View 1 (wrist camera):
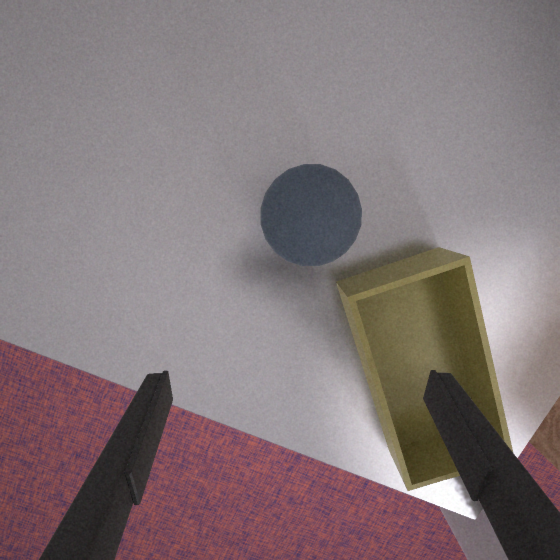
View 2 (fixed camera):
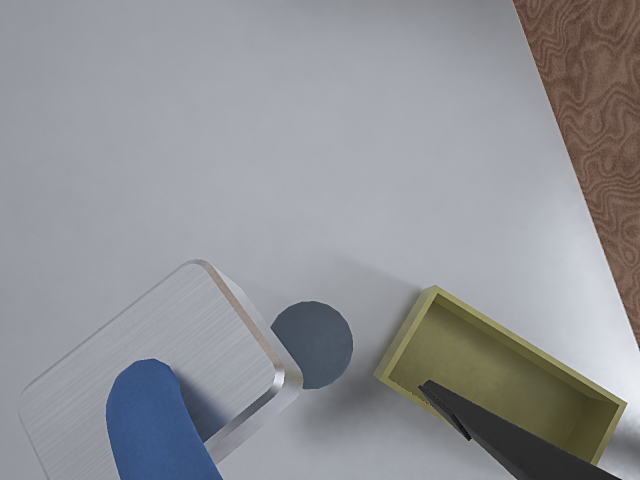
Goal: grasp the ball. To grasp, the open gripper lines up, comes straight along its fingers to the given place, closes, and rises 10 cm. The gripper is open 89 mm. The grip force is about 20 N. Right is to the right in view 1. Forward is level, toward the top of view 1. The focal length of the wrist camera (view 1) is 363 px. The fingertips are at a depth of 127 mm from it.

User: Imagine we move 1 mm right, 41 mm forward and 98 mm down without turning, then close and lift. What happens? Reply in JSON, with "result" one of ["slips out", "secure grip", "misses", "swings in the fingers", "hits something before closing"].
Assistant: {"result": "secure grip"}

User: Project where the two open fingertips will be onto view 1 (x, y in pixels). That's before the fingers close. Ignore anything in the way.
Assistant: [213, 235] and [364, 236]

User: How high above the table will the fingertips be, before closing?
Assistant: 33 mm

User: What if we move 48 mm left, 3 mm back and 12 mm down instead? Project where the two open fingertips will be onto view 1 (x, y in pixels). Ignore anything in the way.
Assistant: [53, 377] and [289, 376]

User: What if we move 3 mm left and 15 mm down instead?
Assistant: [173, 365] and [402, 365]

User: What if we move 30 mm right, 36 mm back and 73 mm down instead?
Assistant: [264, 376] and [419, 376]

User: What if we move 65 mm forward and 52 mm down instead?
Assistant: [192, 193] and [391, 194]
